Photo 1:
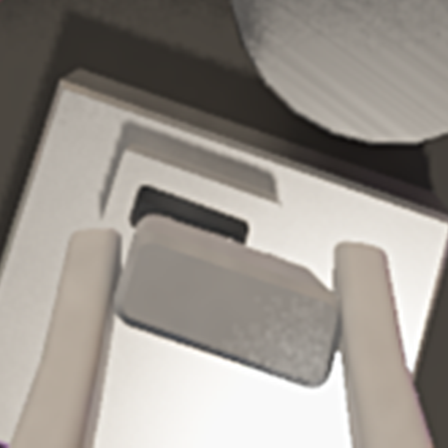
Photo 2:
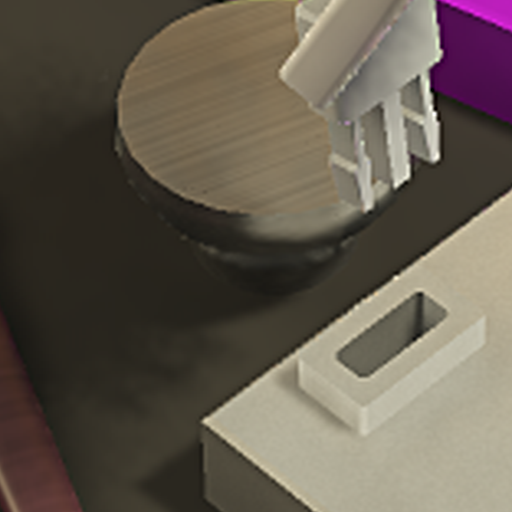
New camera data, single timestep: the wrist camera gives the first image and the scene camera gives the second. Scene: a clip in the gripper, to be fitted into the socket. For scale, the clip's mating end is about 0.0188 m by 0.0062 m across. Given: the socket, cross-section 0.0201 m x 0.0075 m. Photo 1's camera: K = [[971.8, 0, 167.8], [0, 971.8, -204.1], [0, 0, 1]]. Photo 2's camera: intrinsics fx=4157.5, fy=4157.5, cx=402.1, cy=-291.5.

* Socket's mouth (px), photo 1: (189, 223)
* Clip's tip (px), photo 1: (214, 259)
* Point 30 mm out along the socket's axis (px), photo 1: (176, 280)
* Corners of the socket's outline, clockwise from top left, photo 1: (139, 181), (252, 222), (239, 267), (125, 225)
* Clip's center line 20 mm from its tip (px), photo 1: (221, 281)
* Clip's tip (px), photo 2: (389, 177)
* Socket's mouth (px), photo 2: (391, 334)
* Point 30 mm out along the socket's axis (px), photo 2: (390, 206)
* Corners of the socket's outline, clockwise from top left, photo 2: (331, 355), (419, 289), (451, 313), (363, 381)
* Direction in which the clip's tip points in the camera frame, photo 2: [0.11, 0.84, 0.53]
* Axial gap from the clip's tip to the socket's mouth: 30.4 mm
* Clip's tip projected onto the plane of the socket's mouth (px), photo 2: (390, 306)
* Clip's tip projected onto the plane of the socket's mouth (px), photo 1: (219, 205)
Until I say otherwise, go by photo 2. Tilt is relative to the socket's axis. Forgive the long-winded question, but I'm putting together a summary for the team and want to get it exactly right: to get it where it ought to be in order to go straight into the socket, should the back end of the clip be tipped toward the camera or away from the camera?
Toward
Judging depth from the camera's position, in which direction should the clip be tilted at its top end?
Toward the camera's position
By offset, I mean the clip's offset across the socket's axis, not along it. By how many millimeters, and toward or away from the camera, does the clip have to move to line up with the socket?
6.0 mm toward the camera.
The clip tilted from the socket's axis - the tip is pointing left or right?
Right
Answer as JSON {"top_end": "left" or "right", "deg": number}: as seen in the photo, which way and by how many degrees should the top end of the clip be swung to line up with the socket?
{"top_end": "right", "deg": 6}
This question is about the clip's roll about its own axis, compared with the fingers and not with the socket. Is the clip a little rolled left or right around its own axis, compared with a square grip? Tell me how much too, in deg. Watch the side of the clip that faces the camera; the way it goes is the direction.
15° left
